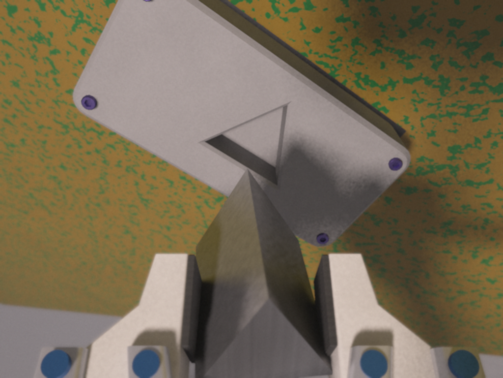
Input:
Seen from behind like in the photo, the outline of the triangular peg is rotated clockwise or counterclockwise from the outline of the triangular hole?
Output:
counterclockwise
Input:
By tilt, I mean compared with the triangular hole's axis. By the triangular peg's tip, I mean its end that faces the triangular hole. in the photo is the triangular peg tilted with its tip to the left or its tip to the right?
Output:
left
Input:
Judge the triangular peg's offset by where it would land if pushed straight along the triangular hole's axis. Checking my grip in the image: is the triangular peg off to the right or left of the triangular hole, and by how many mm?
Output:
Left, 2.5 mm
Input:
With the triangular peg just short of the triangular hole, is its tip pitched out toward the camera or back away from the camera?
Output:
Out toward the camera
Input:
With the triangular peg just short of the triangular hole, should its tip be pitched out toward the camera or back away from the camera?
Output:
Back away from the camera
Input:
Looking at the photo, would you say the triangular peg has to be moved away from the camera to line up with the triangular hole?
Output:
No
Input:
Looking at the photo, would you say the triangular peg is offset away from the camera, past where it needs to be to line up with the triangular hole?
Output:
Yes
